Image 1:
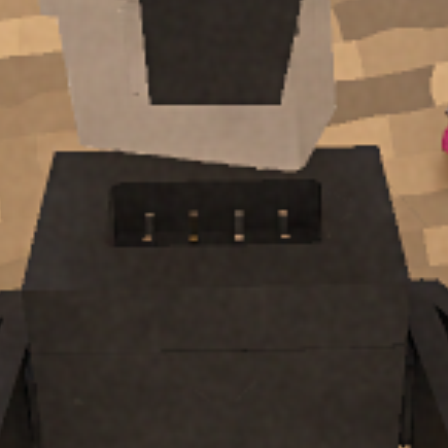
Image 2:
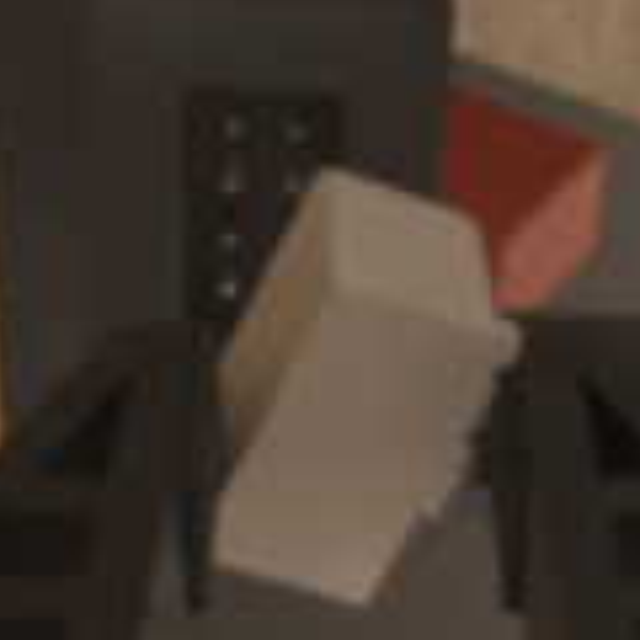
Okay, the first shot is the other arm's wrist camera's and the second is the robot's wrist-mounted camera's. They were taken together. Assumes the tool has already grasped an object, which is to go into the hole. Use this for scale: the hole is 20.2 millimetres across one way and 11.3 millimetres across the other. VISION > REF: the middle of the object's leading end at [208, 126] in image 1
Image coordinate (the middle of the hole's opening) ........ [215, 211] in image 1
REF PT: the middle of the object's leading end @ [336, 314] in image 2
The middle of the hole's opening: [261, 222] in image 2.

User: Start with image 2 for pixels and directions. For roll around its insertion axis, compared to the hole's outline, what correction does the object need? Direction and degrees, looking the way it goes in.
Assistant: Counterclockwise 21°

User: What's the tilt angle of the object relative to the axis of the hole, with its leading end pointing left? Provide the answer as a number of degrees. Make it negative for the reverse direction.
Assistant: 3

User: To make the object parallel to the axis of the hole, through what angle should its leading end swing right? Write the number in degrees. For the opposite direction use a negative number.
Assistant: 3
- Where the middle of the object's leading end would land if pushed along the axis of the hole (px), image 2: [333, 230]

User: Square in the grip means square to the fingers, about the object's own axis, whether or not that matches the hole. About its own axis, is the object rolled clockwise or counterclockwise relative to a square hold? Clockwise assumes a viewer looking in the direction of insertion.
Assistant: Clockwise

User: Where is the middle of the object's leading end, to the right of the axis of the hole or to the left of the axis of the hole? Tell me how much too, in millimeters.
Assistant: 4.9 mm right

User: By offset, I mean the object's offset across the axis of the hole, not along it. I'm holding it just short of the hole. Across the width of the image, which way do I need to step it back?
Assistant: To the left.
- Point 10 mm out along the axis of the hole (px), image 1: [212, 115]

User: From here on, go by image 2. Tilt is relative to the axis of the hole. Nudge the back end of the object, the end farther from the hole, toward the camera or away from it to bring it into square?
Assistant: Toward the camera

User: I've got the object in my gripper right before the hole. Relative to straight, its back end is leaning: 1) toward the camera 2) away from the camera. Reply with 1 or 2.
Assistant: 2
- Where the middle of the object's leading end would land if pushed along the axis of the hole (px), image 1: [211, 241]
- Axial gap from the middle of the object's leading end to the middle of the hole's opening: 11.5 mm

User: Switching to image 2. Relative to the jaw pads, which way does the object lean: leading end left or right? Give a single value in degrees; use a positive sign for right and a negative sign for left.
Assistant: -4
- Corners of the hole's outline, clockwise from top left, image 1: [111, 182], [320, 178], [329, 242], [101, 247]
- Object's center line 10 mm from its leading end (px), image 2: [346, 408]

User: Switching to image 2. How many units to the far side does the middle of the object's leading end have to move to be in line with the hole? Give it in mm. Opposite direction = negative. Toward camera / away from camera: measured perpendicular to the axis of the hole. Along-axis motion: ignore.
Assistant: -0.6
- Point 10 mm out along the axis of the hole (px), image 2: [259, 294]
